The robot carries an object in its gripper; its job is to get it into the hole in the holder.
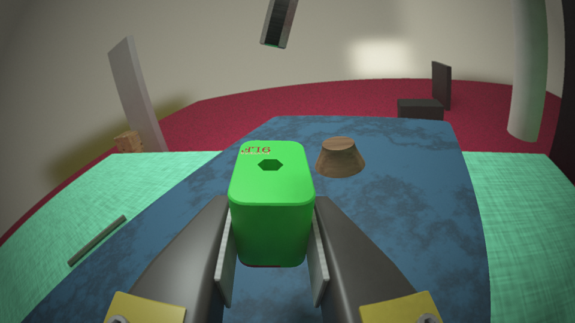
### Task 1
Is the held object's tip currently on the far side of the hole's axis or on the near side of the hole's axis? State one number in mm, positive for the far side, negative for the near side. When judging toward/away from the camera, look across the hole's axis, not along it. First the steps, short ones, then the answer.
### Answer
Tip at (272, 46), hole at (270, 164)
Gap along the axis ≈ 33.1 mm
Pushed straight in, it lands at (269, 155)
Its miss has a component of 8.8 px to the far side
Scale that way ≈ 1.6 px/mm
Offset = 8.8 / 1.6 = 5.5 mm
=> 5.5

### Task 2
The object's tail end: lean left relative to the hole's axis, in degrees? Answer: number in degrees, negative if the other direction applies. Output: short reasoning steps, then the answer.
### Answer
Tip at (272, 46)
10 mm back along its center line: (281, 11)
If it were straight, that would be at (273, 11)
The difference has a component of 7.4 px right
At about 3.83 px/mm, that's 7.4 / 3.83 = 1.9 mm
Its tail end leans asin(1.9 / 10) = 11° that way, so its tip points left
=> -11

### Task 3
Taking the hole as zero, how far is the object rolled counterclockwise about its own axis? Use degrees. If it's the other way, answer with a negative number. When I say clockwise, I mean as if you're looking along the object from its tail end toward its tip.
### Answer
-6

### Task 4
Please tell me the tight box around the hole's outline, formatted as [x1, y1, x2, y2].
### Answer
[257, 159, 282, 170]

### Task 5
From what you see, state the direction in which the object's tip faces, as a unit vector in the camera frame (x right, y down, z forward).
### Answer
[-0.24, 0.85, 0.47]
